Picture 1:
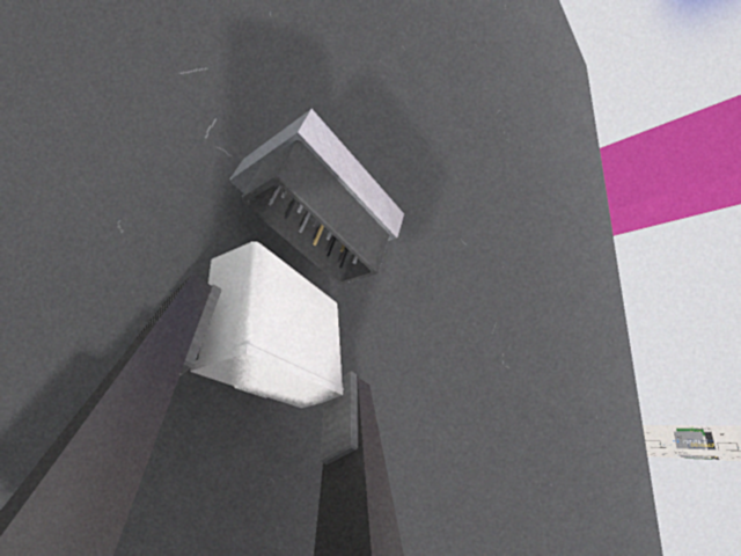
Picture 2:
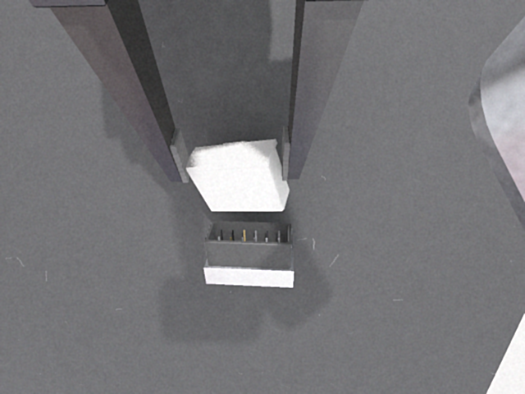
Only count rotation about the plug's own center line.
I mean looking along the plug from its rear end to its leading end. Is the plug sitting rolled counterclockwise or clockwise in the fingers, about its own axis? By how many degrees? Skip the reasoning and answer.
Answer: 16.5° clockwise
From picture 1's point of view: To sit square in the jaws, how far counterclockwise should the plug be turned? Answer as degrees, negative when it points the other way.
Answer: +16.5
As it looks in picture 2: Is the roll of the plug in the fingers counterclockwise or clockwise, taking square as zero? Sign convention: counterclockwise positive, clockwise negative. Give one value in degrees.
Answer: -16.5
